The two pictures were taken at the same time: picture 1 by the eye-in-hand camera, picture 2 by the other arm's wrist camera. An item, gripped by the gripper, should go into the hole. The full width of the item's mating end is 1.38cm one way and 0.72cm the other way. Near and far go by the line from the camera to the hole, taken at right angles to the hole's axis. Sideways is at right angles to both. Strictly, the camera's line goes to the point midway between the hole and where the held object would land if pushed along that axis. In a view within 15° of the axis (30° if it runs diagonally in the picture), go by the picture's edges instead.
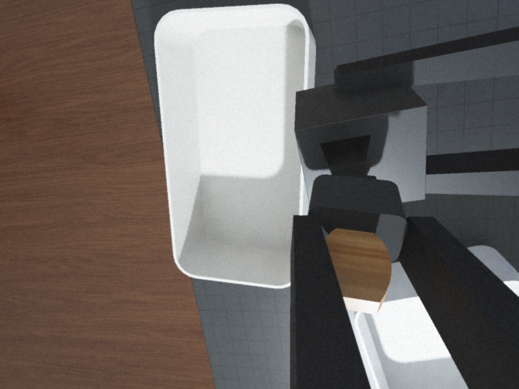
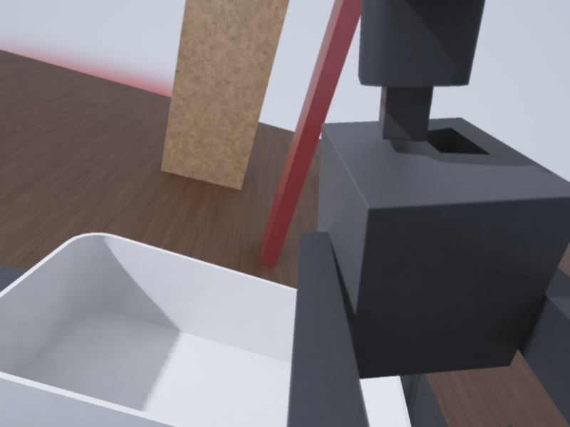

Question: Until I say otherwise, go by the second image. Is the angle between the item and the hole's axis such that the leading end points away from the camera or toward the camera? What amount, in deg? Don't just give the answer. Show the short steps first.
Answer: If it were straight, the item would be seen about 72° from end-on
It's seen about 77° from end-on
Its rear end leans 77 - 72 = 5° away from the camera, so its leading end points toward the camera
So: Toward, 5°
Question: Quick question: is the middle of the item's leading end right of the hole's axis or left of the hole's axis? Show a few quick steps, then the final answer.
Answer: Leading end at [399, 133], hole at [448, 140]
Gap along the axis ≈ 2.2 mm
Pushed straight in, it lands at [397, 144]
Its miss has a component of 49.5 px left
Scale that way ≈ 5.38 px/mm
Offset = 49.5 / 5.38 = 9.2 mm
So: Left
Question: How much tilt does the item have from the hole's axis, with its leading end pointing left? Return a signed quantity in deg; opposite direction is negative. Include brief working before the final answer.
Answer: Leading end at [399, 133]
20 mm back along its center line: [412, 15]
If it were straight, that would be at [417, 14]
The difference has a component of 5.6 px left
At about 6.3 px/mm, that's 5.6 / 6.3 = 0.9 mm
Its rear end leans asin(0.9 / 20) = 3° that way, so its leading end points right
So: -3
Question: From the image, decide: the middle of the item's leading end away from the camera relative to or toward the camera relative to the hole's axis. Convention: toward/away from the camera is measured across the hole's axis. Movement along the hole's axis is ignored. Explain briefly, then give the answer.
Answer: The second image: leading end at [399, 133], hole at [448, 140]
The first image: leading end at [351, 182], hole at [346, 151]
Let g be the gap along the axis, d the offset away from the second image's camera, and s the offset to the right in the second image
s ≈ -9.2 mm
In the second image it looks 0.3 mm out along the axis: 0.95 g + 0.32 d + 0.02 s = 0.3
In the first image it looks -0.6 mm across the axis (right is positive): -0.84 d + 0.54 s = -0.6
Solving: g = 2.3 mm, d = -5.2 mm
So: Toward
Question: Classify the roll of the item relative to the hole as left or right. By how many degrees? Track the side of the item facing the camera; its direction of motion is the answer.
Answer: Left, 14°
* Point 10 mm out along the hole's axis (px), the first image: [349, 167]
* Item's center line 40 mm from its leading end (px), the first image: [354, 276]
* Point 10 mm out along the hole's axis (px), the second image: [460, 88]
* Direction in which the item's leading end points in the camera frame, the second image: [0.02, 0.90, 0.43]
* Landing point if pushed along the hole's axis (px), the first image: [351, 179]
